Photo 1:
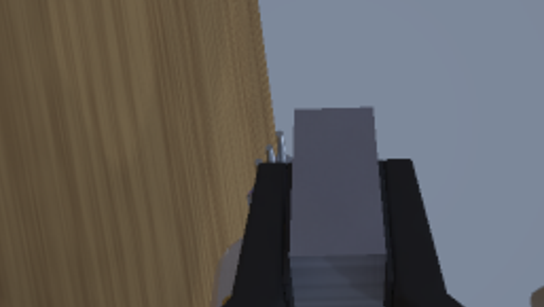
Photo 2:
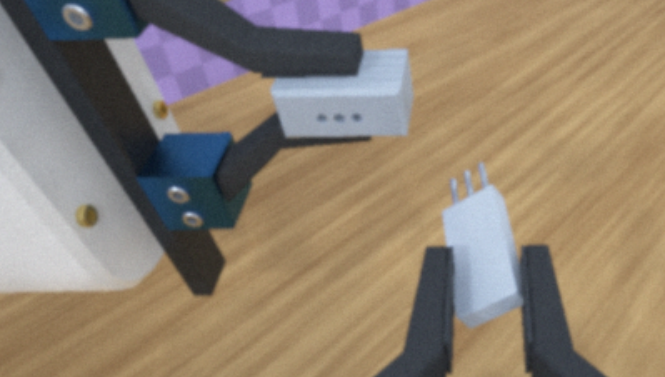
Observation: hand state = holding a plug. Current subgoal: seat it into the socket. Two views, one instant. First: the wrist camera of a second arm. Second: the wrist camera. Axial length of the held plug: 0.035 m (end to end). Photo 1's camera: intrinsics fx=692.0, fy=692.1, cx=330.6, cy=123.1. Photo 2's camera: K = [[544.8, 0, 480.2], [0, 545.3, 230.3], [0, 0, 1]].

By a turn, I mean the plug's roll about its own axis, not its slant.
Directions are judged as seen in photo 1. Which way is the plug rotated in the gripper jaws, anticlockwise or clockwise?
Clockwise
